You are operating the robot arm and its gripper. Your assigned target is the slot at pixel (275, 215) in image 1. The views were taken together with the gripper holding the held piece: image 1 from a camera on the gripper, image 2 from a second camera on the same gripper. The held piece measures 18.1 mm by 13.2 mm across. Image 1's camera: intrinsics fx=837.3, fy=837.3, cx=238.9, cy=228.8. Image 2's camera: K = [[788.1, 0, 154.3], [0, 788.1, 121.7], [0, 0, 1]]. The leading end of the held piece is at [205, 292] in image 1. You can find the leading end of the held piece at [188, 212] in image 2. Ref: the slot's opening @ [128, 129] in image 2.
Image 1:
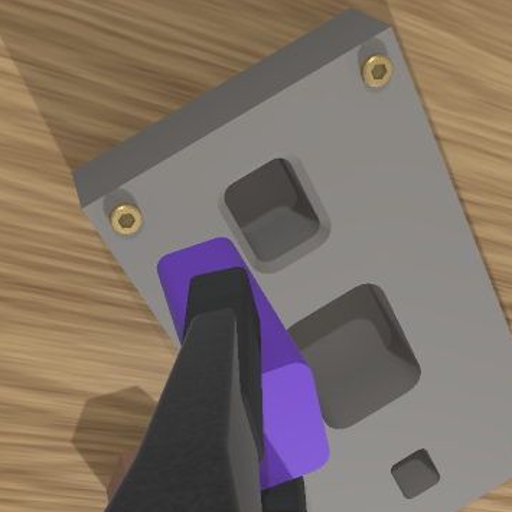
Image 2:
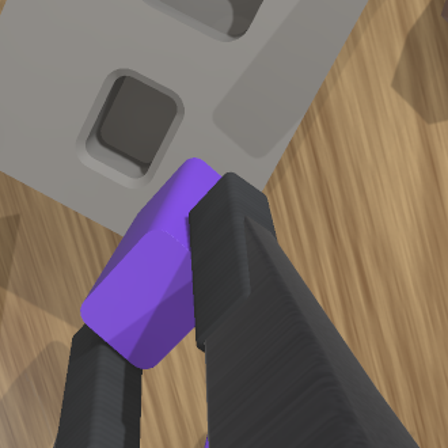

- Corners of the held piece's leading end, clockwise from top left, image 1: [153, 258], [230, 232], [254, 322], [181, 348]
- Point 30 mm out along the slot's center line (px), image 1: [336, 293]
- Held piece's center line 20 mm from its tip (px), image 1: [237, 357]
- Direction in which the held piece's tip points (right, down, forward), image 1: [-0.27, -0.41, 0.87]
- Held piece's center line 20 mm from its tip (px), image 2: [171, 253]
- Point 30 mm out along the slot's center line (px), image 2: [91, 166]
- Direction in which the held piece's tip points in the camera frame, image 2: [0.18, -0.21, 0.96]
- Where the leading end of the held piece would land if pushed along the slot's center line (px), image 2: [199, 187]
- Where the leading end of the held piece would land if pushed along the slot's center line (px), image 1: [184, 248]

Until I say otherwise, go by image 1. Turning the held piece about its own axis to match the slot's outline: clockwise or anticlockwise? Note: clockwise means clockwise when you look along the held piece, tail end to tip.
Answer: Anticlockwise

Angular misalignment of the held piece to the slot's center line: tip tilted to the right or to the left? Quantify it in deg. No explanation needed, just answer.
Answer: Right, 1°

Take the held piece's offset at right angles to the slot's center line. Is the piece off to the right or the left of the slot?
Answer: It's off to the left.

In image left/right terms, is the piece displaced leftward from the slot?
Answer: Yes

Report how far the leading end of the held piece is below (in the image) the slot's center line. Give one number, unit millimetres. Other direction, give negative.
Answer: 4.6

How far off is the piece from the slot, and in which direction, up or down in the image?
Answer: 4.6 mm down

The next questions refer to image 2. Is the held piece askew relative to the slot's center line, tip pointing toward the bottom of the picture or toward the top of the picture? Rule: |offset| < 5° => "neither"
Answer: neither
